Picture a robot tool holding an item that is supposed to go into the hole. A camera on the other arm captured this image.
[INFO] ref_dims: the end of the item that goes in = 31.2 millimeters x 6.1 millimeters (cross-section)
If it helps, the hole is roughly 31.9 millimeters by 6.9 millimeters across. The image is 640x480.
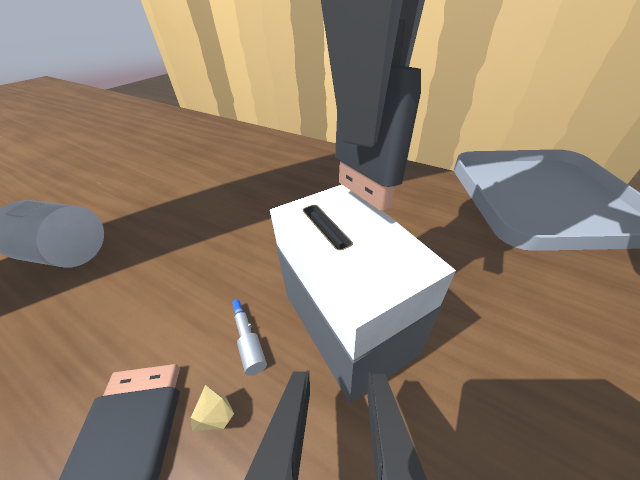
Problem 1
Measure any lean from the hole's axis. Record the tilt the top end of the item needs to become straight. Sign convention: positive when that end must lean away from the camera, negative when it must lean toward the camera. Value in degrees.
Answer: -7°
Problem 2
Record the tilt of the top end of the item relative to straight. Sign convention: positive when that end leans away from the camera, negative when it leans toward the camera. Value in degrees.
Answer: 7°
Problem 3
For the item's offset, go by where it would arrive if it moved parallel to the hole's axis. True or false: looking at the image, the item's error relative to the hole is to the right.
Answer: True
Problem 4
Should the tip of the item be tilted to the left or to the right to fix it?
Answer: The tip should be tilted to the right.
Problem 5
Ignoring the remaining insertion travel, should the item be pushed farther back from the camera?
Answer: No.
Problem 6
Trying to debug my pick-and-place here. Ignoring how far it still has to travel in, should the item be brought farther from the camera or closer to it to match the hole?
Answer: Closer
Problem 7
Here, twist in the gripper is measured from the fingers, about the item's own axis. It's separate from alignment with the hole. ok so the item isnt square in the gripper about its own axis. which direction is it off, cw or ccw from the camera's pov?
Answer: cw
